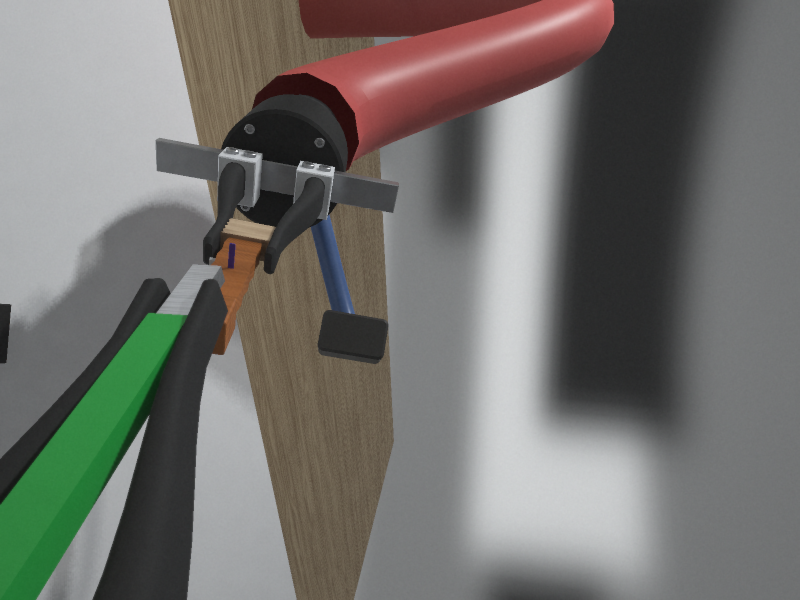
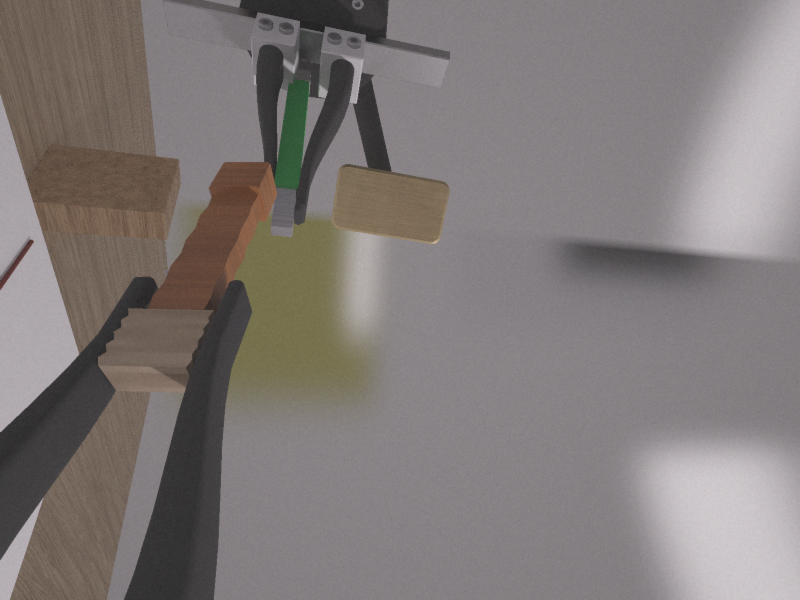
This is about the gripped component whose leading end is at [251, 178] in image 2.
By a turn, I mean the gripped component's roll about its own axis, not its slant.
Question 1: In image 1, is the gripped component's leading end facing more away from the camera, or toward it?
Toward
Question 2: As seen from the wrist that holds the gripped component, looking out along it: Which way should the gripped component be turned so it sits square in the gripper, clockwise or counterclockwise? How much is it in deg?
1.5° clockwise
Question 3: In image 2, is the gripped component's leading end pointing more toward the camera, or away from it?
Away
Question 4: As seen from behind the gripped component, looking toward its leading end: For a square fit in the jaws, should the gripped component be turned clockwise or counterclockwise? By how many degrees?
1.5° clockwise
